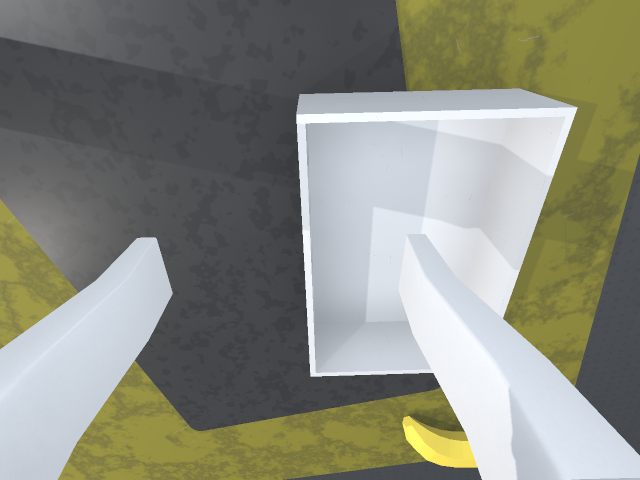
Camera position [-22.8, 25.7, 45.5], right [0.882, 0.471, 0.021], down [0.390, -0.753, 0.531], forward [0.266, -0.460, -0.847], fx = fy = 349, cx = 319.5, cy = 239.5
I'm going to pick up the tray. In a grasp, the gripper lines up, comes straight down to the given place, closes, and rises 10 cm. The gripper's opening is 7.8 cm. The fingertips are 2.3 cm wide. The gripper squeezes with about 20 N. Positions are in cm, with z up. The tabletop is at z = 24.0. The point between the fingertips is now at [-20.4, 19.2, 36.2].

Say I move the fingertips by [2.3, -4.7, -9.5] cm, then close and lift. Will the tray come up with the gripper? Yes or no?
Yes
